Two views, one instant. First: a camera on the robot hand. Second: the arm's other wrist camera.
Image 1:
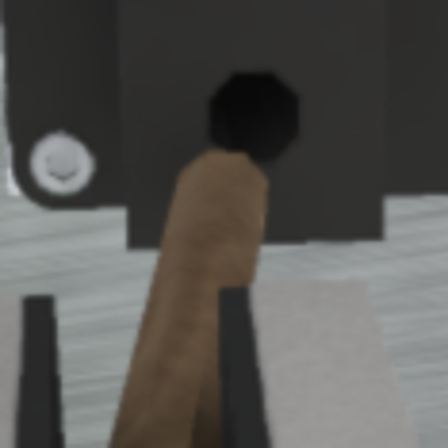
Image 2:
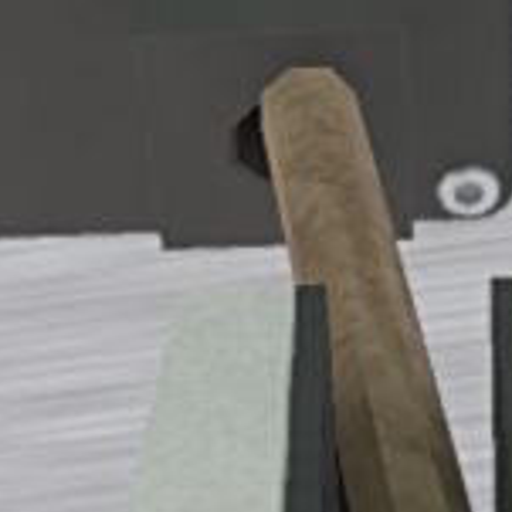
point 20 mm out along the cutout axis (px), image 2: (273, 299)
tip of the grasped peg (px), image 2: (307, 107)

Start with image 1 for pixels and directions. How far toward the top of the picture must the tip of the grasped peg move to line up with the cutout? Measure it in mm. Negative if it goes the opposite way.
5.5

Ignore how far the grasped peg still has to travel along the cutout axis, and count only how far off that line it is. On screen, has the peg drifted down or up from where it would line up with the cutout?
Down
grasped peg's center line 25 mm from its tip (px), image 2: (347, 271)

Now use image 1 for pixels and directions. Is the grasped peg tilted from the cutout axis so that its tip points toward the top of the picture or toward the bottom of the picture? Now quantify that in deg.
6.9° up

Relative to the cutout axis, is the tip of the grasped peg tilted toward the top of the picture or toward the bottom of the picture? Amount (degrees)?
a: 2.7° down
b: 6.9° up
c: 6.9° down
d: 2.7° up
b
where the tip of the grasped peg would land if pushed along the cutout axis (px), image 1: (221, 185)
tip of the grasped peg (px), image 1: (222, 193)
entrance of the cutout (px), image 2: (278, 144)
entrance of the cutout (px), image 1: (254, 119)

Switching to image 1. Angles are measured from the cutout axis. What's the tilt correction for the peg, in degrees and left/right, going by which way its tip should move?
7.1° left

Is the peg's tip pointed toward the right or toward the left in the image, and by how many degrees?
Toward the right, 7.1°
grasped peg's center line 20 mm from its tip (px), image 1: (202, 290)
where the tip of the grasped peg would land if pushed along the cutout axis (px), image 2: (308, 88)
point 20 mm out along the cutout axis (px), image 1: (271, 176)

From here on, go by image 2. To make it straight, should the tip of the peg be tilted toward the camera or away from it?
The tip should be tilted 7.3° toward the camera.

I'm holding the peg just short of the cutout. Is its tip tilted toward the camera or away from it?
Away from the camera.

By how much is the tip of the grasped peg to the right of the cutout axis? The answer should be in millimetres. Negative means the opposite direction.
2.3

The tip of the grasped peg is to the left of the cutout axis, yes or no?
no
